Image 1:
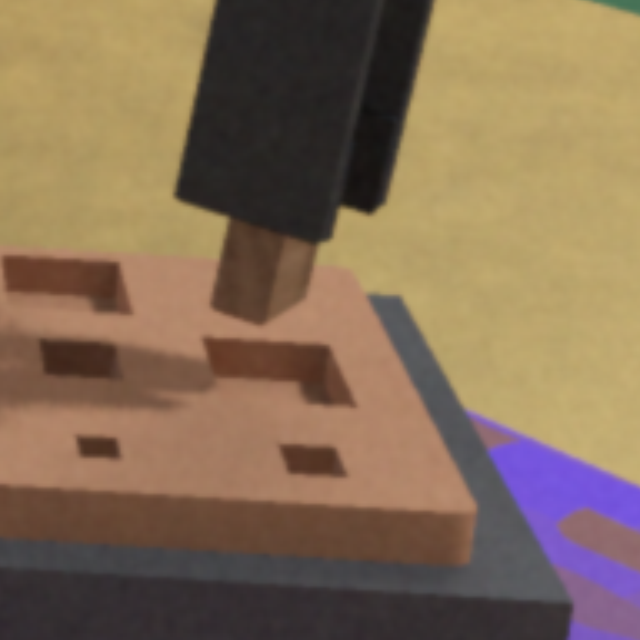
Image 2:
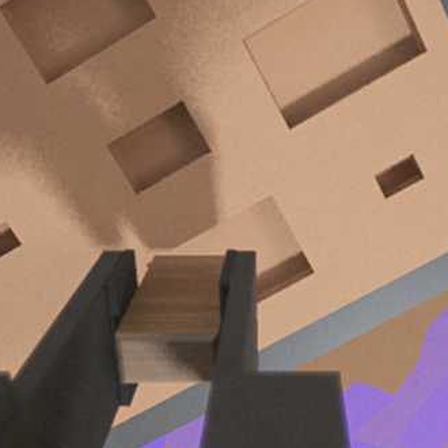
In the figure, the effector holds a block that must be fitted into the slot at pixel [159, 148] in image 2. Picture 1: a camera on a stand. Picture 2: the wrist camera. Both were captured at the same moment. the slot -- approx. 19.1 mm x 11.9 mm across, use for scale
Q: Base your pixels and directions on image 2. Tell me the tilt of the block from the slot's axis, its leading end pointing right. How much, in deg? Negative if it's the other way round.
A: 1.3
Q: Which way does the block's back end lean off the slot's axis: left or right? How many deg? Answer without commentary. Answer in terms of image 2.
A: left, 1.3°
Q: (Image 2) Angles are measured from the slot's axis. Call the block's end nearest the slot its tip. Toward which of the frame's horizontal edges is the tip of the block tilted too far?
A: Toward the top edge
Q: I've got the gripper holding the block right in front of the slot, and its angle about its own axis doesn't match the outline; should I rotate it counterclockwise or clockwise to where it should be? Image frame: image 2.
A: Rotate it 28.8° counterclockwise.
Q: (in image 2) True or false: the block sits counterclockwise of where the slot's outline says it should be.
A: False.
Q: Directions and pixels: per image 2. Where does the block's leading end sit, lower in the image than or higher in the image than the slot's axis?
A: lower
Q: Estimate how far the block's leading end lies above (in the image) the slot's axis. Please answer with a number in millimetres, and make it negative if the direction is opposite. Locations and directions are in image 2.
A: -24.7
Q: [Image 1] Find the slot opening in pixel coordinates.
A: (80, 358)
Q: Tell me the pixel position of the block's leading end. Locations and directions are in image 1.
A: (256, 307)
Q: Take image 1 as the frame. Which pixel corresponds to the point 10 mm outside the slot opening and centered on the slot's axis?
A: (85, 296)
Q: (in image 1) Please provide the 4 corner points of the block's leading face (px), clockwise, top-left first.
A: (216, 311), (253, 289), (296, 303), (260, 326)
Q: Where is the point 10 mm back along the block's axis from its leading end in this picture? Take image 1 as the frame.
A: (270, 246)
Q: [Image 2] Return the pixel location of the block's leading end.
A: (196, 274)
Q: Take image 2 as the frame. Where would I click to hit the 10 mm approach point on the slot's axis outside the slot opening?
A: (151, 152)
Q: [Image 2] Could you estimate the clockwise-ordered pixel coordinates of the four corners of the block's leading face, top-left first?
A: (160, 258), (229, 258), (231, 290), (163, 290)
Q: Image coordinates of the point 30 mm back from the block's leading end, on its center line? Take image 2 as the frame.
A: (174, 342)
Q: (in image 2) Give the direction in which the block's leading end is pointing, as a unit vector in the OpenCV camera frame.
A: [0.00, -0.43, 0.90]
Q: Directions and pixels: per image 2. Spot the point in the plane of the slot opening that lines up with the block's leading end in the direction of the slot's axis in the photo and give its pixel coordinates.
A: (201, 261)
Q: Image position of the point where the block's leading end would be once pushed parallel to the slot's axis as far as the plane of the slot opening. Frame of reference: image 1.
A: (249, 378)
